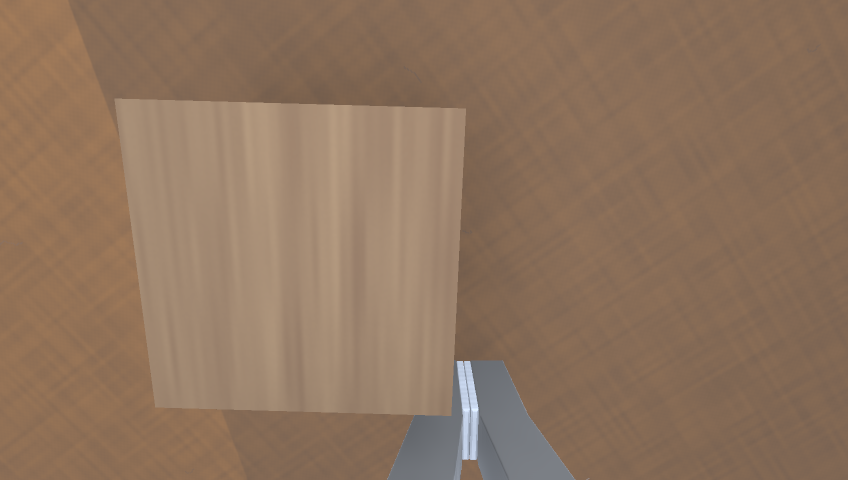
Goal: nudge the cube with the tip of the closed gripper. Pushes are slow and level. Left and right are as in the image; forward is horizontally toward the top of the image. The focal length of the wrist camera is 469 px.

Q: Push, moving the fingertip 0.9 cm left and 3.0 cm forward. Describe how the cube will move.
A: It slides, and turns counterclockwise by about 5° (seen from above).

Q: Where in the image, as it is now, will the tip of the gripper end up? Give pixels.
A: [431, 284]

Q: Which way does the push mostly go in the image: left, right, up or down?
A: up
